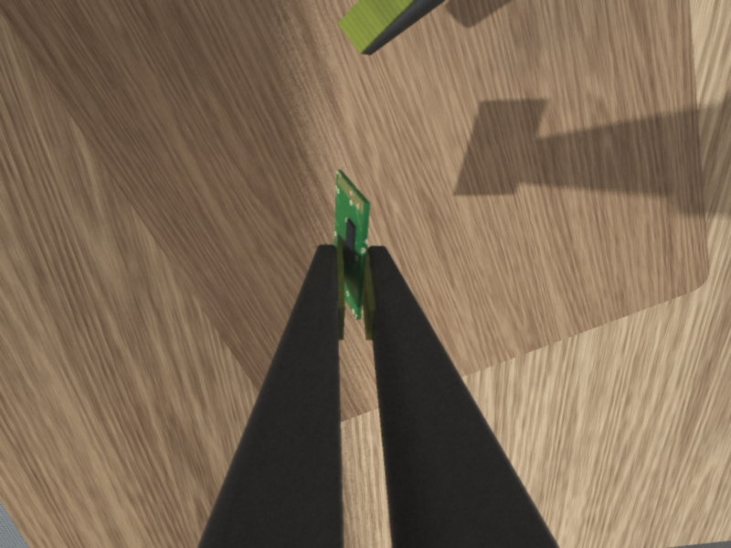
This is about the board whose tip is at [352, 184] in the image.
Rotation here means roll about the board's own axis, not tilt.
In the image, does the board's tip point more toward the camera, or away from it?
toward
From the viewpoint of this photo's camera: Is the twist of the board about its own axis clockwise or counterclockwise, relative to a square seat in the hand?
counterclockwise
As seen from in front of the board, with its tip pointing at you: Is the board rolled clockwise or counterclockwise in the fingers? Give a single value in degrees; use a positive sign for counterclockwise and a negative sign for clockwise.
17.5
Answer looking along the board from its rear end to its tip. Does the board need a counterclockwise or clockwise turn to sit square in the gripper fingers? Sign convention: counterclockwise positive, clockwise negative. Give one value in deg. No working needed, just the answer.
17.5
